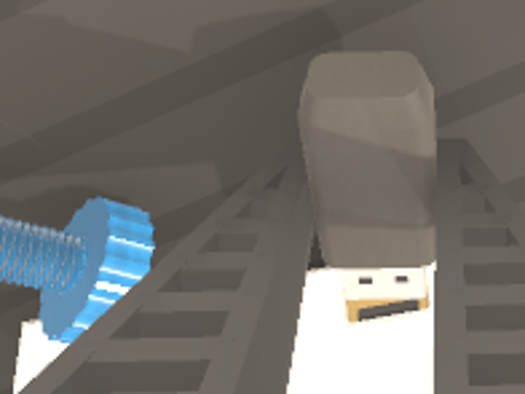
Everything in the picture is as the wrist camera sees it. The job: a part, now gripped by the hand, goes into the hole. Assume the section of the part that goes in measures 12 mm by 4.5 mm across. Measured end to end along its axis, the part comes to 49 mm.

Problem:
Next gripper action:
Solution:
Turn the part 10° counterclockwise, as seen from its rear end. Then push it straight in.
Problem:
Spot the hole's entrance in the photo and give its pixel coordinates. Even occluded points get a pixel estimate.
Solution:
[387, 299]
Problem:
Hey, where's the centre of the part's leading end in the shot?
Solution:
[386, 285]
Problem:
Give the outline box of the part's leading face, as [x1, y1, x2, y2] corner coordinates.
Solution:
[345, 270, 425, 300]
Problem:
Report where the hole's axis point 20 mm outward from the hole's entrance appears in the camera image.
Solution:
[379, 227]
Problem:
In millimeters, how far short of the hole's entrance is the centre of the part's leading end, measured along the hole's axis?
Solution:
4 mm
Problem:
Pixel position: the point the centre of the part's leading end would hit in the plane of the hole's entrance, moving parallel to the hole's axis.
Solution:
[387, 299]
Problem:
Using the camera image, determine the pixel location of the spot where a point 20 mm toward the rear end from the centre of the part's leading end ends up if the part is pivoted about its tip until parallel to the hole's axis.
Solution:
[378, 210]
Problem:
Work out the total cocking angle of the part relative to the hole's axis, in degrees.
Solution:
0
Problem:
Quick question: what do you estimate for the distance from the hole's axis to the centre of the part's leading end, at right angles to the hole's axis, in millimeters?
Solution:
0
